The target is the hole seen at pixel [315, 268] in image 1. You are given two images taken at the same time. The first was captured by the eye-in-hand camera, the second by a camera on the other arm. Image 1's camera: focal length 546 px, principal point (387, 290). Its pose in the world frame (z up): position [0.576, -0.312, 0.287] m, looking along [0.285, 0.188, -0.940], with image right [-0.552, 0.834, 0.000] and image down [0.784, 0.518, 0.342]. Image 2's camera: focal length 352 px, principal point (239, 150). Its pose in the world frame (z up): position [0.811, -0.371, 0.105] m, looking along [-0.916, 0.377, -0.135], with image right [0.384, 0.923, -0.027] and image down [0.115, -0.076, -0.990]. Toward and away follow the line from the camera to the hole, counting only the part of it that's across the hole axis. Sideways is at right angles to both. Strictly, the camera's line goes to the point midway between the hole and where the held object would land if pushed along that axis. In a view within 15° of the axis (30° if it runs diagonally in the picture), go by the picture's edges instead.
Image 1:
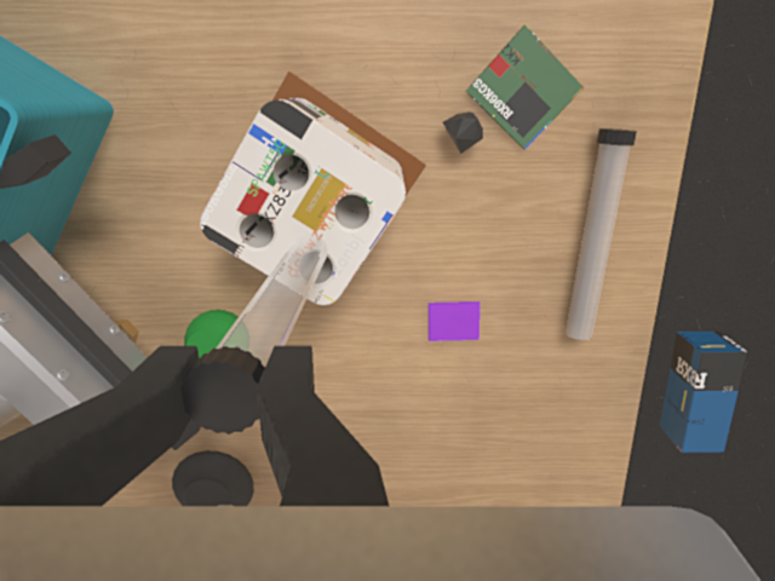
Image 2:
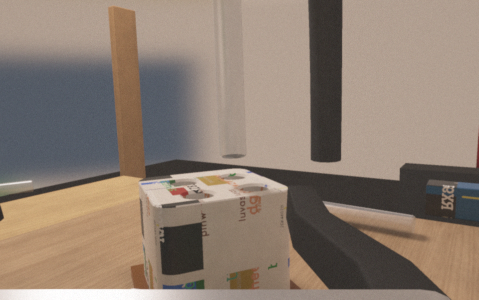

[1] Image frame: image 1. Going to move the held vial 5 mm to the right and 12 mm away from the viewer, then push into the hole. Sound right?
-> Yes. It's already straight, so go ahead.
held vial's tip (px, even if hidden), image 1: (310, 249)
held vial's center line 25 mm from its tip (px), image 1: (298, 269)
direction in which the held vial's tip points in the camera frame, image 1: [0.03, -0.35, 0.94]
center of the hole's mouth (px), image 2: (254, 187)
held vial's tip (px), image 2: (233, 156)
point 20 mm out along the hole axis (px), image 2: (253, 147)
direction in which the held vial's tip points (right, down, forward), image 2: [0.04, 0.99, 0.17]
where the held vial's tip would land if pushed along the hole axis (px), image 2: (233, 184)
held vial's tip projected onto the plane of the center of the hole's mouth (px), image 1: (314, 239)
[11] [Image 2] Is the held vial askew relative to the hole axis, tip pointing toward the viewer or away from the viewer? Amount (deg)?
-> 2 degrees away
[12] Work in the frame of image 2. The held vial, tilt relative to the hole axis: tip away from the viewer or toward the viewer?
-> away
